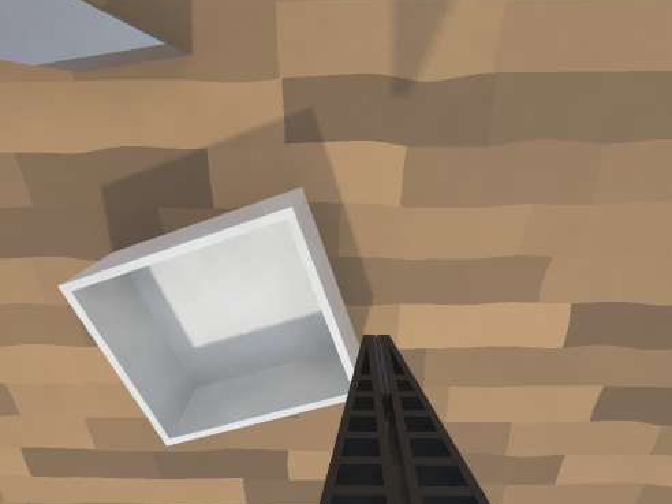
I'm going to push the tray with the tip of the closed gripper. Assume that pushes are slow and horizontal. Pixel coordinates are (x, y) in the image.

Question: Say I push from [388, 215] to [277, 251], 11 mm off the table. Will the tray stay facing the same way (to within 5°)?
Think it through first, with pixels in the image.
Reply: In the image, it goes mostly left.
The center of mass is at [234, 315]. Projected to the push's height, it's at [236, 311].
The push's line passes above the center of mass.
Pushing left, above the center of mass, turns it counterclockwise.
Answer: No.
